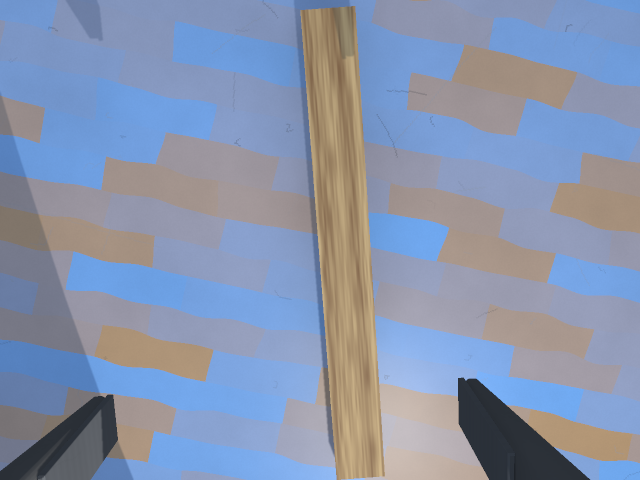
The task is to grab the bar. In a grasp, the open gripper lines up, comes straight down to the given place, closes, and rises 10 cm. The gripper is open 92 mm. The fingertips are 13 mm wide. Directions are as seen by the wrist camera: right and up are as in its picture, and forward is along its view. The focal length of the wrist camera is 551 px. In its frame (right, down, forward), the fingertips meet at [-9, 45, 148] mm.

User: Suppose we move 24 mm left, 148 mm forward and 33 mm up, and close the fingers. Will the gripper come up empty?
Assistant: Yes.

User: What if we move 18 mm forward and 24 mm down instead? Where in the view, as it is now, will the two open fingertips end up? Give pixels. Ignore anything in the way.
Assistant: [137, 477] and [443, 462]

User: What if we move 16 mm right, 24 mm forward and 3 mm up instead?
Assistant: [195, 382] and [488, 368]
